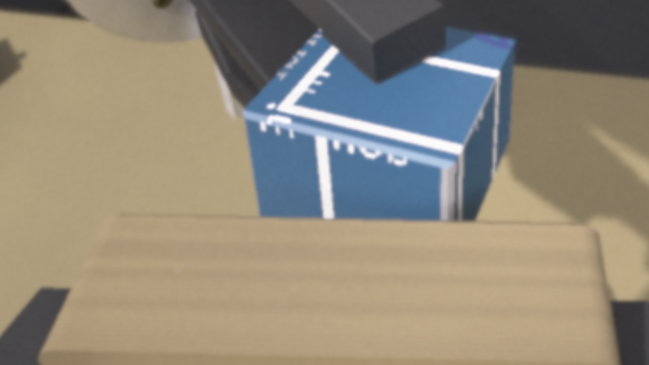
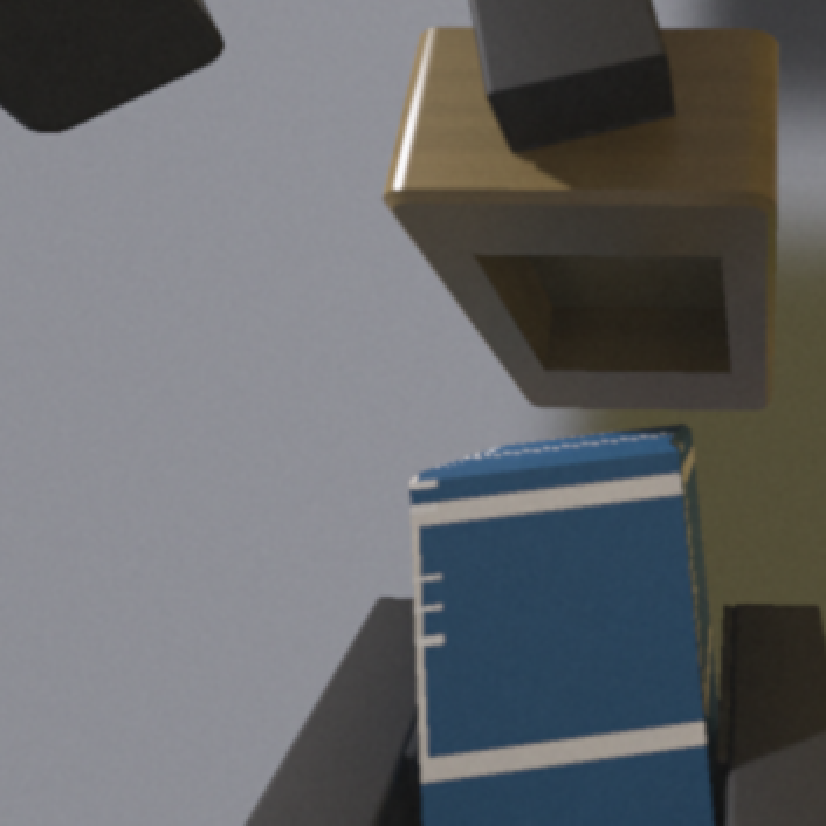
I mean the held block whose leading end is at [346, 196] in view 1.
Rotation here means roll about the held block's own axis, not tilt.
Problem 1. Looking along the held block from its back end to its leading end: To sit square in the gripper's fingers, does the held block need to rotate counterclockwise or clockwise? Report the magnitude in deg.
counterclockwise, 1°
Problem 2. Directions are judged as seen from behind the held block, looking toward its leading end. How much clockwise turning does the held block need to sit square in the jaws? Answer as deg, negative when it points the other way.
-1
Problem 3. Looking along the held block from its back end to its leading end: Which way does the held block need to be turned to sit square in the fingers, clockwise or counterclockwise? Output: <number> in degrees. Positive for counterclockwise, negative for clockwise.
+1
